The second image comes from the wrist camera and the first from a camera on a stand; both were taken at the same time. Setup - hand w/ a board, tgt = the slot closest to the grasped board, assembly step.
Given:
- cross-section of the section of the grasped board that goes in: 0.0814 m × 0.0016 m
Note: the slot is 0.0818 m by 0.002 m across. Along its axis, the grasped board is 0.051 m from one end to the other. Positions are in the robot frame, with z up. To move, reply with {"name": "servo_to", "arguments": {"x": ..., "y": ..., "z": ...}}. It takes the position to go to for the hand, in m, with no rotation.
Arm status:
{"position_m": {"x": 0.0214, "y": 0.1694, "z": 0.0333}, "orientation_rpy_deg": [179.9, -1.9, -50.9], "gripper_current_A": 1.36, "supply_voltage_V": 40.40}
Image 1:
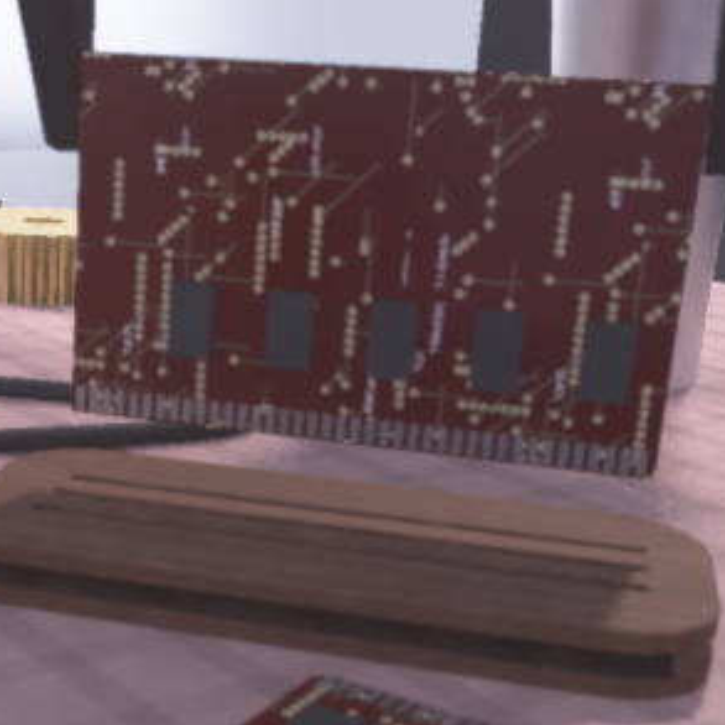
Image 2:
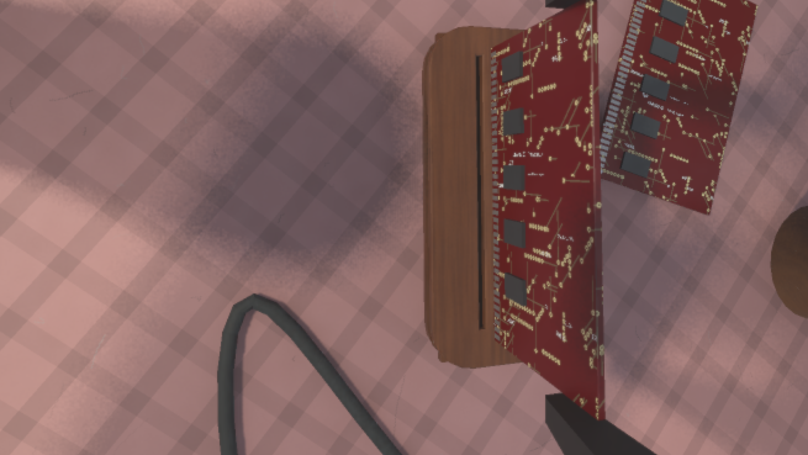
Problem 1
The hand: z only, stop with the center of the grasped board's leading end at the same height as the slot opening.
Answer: {"name": "servo_to", "arguments": {"x": 0.0214, "y": 0.1694, "z": 0.0231}}
